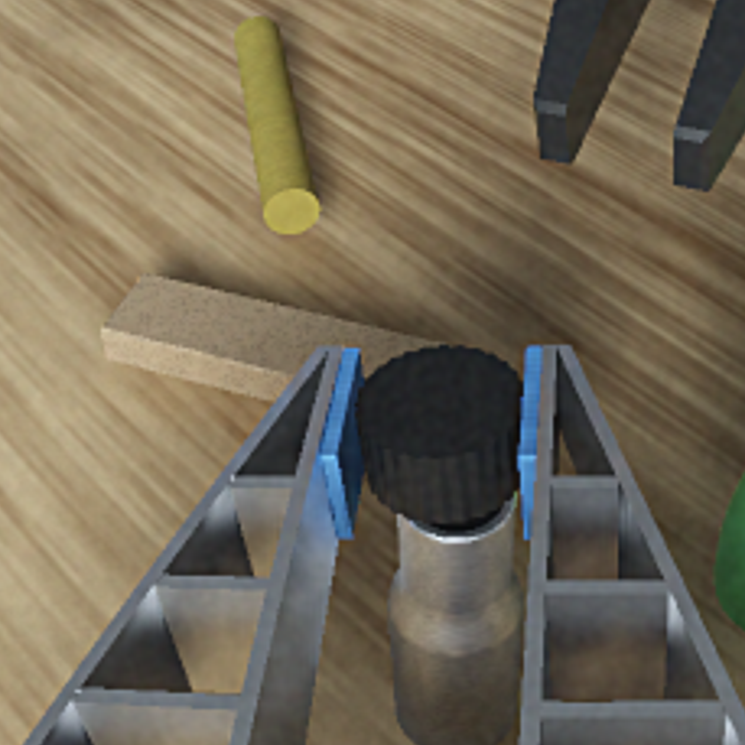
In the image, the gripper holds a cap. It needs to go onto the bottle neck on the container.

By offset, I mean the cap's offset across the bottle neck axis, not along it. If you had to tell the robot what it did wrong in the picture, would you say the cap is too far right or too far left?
I'd say it's too far left.
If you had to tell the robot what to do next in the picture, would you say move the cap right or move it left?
I'd say move it right.
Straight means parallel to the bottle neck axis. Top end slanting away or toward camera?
away
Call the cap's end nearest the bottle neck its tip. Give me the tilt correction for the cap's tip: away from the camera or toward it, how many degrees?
Away from the camera, 5°
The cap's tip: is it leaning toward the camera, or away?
toward
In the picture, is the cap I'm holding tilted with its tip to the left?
No
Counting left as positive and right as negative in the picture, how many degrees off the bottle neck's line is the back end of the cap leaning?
5°
